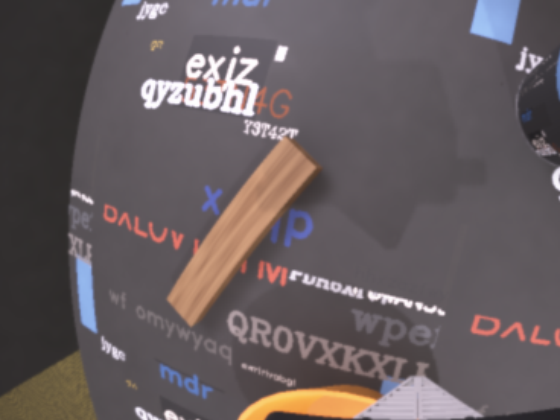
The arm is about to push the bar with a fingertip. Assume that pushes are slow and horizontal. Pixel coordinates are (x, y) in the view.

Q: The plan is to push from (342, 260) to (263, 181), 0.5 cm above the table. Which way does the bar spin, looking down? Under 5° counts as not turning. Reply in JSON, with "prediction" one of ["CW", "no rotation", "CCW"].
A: {"prediction": "CCW"}
